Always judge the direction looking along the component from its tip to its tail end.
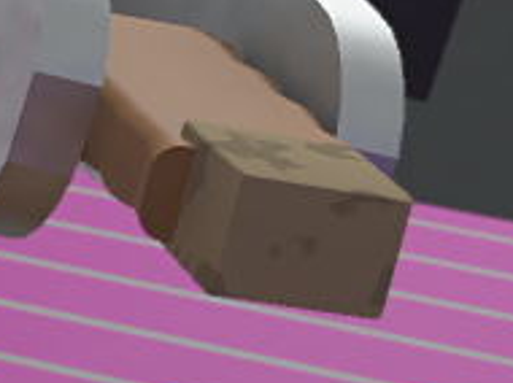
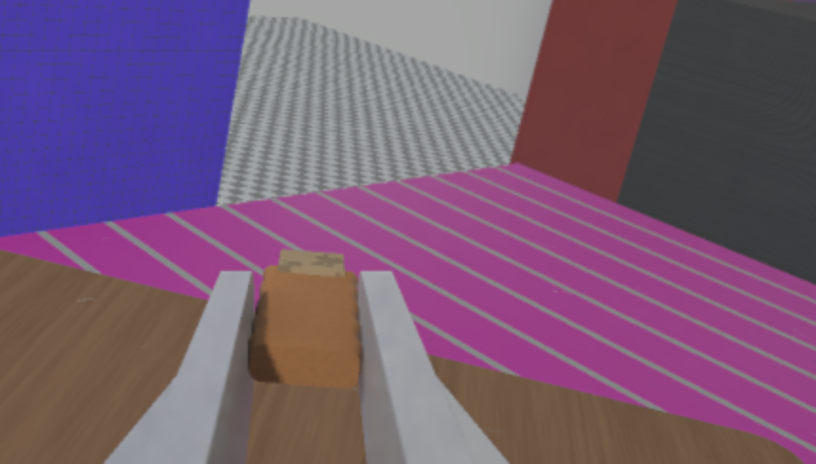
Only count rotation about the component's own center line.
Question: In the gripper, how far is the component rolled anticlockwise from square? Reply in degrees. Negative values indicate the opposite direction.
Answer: 4
